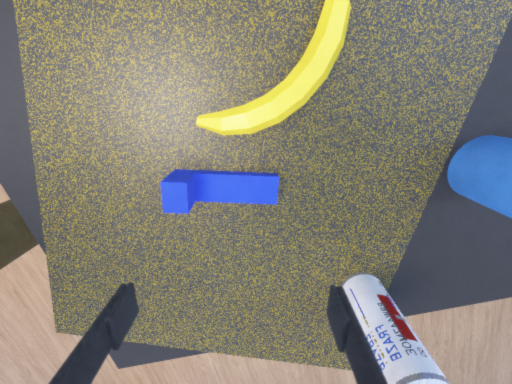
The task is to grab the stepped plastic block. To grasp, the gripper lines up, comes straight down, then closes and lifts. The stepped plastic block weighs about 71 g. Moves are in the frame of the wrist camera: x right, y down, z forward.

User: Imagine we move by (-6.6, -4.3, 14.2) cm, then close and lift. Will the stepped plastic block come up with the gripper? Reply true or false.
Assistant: true

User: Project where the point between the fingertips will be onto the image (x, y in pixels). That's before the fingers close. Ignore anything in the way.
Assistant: (182, 200)
